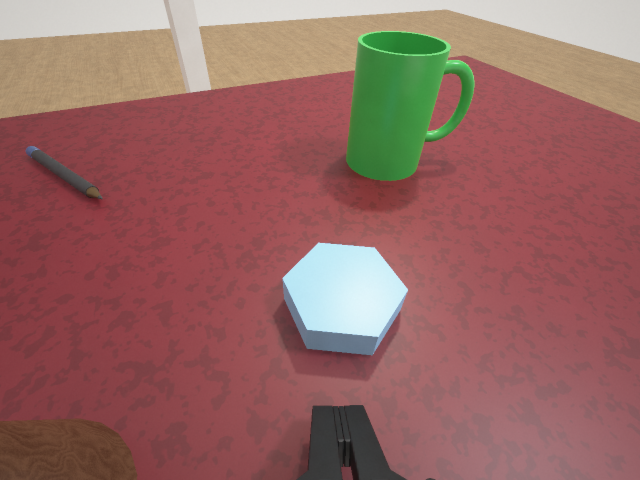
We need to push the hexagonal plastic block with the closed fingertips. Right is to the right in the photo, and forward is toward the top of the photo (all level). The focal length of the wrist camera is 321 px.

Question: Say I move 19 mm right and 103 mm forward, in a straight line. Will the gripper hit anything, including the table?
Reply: Yes.
